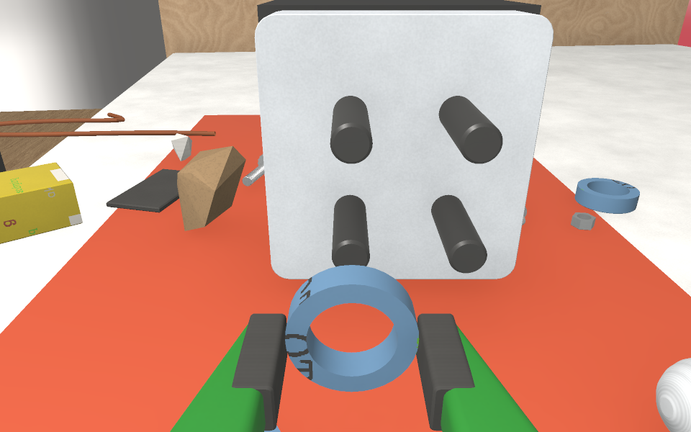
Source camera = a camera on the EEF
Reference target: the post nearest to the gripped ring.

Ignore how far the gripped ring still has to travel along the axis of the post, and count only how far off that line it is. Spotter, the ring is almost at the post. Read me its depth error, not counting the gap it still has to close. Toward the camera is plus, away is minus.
-1.6 mm

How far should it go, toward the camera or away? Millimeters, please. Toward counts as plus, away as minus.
+1.6 mm
